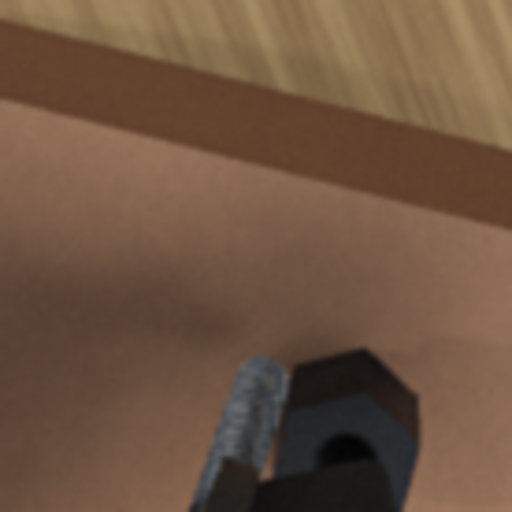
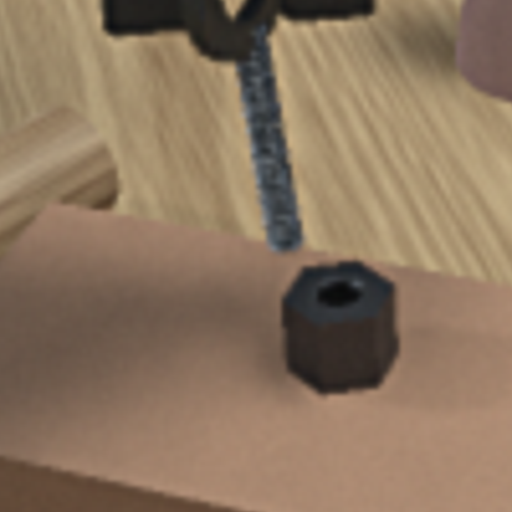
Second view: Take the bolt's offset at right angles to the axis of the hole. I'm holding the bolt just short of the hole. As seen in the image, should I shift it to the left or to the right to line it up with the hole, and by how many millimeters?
To the right, 5 mm
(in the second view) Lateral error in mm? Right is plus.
-5 mm
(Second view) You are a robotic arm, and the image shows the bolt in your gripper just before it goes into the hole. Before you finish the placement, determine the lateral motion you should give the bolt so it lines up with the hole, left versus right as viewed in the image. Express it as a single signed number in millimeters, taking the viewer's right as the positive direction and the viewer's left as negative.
+5 mm
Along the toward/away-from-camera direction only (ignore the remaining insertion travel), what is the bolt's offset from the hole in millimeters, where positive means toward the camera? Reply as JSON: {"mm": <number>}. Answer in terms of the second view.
{"mm": -8}
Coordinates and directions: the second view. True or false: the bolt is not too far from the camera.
False
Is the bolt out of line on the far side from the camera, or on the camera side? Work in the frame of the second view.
On the far side from the camera, 8 mm.
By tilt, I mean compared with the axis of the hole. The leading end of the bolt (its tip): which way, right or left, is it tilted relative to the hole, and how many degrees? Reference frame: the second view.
Right, 5°
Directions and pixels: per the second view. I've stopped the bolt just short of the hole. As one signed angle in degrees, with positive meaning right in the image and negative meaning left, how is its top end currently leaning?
-5°
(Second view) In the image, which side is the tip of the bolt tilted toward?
Right
